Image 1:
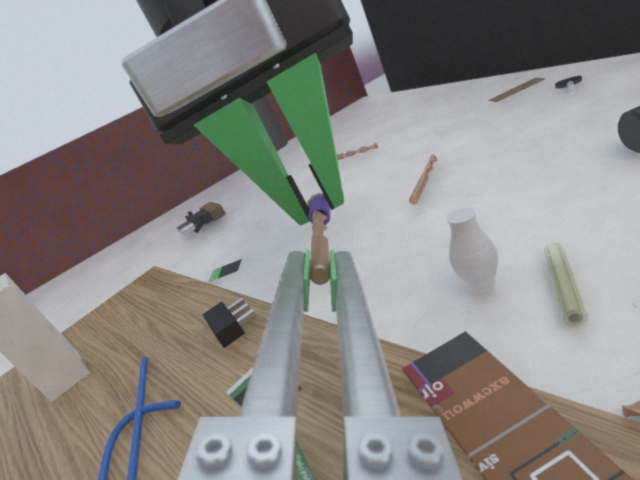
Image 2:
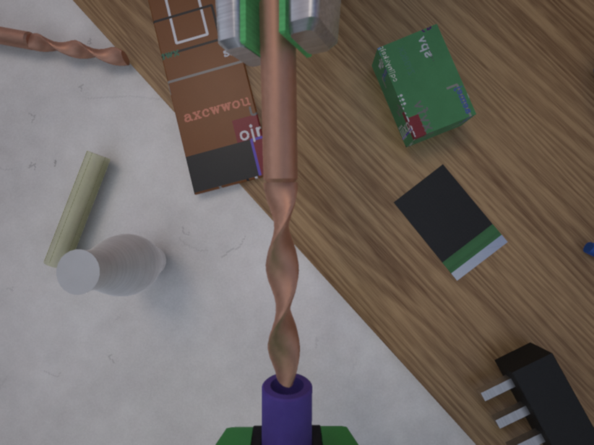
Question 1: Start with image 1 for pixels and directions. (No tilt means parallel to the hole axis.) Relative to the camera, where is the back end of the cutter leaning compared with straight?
Toward the camera
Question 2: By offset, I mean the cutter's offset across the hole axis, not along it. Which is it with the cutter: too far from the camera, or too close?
Too close to the camera, 1.4 mm.
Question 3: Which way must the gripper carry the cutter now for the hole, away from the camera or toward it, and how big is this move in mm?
Away from the camera, 1.4 mm.
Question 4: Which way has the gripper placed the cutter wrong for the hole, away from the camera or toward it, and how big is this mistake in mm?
Toward the camera, 1.4 mm.
